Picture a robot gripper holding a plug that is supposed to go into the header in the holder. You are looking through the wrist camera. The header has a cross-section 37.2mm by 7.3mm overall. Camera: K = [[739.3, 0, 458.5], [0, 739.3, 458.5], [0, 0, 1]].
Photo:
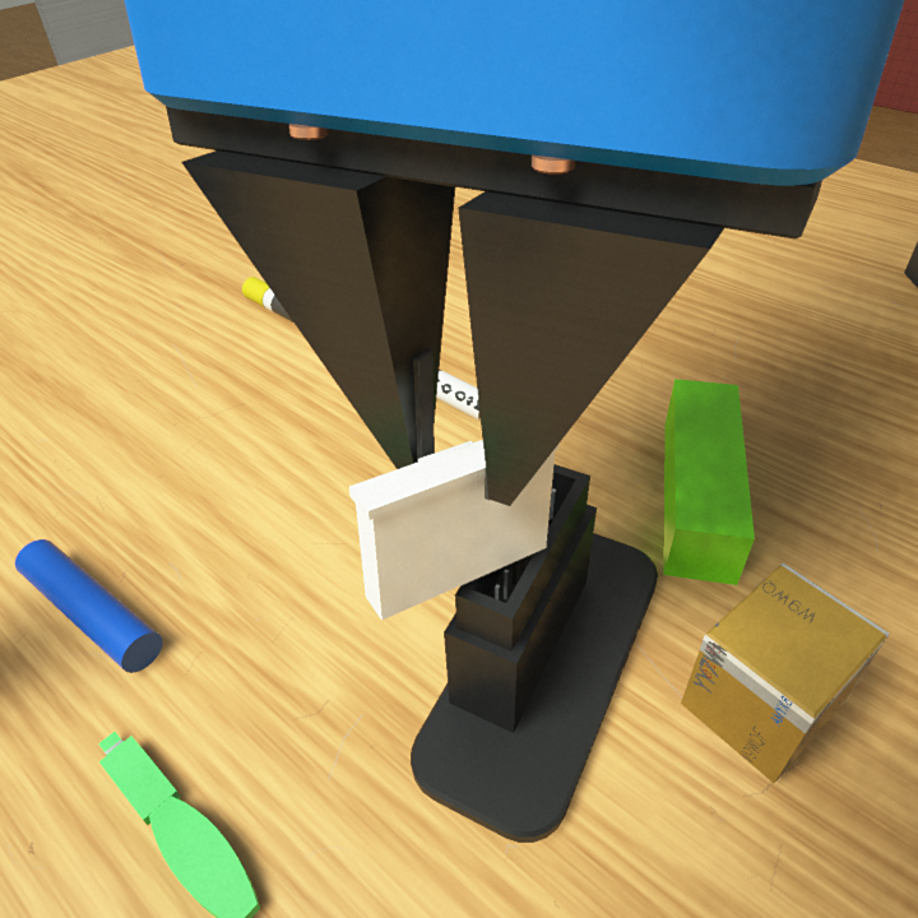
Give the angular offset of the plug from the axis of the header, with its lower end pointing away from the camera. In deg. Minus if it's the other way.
-8
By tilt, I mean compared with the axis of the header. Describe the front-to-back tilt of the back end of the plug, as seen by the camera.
Leaning away from the camera
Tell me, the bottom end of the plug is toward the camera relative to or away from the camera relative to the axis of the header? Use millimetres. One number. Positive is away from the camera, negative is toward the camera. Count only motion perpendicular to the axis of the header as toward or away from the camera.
-13.9
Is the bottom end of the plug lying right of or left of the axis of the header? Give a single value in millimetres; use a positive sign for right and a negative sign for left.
-13.7
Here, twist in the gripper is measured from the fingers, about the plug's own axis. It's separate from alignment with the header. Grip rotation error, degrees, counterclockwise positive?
-31°
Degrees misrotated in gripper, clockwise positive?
+31°
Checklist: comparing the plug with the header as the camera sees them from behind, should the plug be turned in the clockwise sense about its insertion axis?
No
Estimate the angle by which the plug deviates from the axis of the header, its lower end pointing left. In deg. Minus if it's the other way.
1
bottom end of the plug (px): (459, 572)
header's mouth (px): (527, 530)
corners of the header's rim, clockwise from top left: (545, 469), (576, 479), (506, 603), (472, 589)
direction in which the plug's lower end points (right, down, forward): [0.00, 0.81, 0.59]
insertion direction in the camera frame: [0.03, 0.72, 0.69]
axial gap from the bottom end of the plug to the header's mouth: 3.7 mm
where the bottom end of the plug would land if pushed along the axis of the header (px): (459, 584)
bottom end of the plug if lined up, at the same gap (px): (528, 519)
